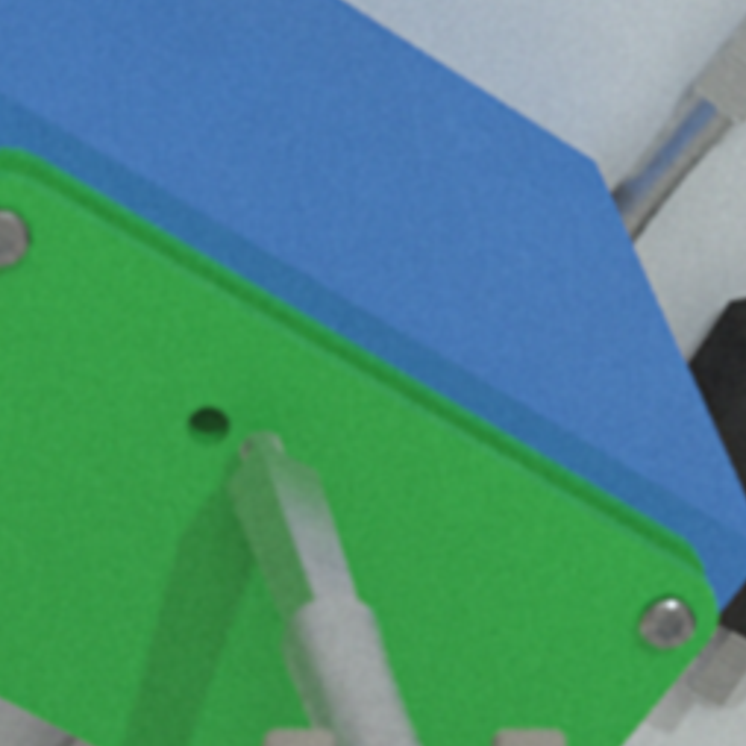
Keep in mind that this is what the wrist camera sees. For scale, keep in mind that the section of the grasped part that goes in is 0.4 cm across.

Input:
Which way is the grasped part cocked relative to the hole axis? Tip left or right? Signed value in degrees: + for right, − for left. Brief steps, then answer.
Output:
Tip at (260, 448)
30 mm back along its center line: (319, 609)
If it were straight, that would be at (269, 612)
The difference has a component of 50.5 px right
At about 11.8 px/mm, that's 50.5 / 11.8 = 4.3 mm
Its back end leans asin(4.3 / 30) = 8° that way, so its tip points left
=> -8

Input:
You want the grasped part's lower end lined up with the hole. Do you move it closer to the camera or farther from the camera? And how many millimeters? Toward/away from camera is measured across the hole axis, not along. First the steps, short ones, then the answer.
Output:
Tip at (260, 448), hole at (208, 426)
Gap along the axis ≈ 3.2 mm
Pushed straight in, it lands at (260, 433)
Its miss has a component of 8.7 px farther from the camera
Scale that way ≈ 9.15 px/mm
Offset = 8.7 / 9.15 = 1.0 mm
=> closer, 1.0 mm

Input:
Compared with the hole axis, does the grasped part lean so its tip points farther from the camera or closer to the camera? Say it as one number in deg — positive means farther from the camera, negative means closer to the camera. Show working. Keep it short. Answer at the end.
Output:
If it were straight, the grasped part would be seen about 28° from end-on
It's seen about 29° from end-on
Its back end leans 29 - 28 = 1° farther from the camera, so its tip points closer to the camera
=> -1

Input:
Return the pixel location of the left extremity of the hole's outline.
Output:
(186, 427)

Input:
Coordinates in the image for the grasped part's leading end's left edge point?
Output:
(240, 450)

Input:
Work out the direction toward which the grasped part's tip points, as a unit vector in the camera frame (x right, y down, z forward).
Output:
[-0.23, -0.37, 0.90]

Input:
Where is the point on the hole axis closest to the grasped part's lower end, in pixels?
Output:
(208, 441)
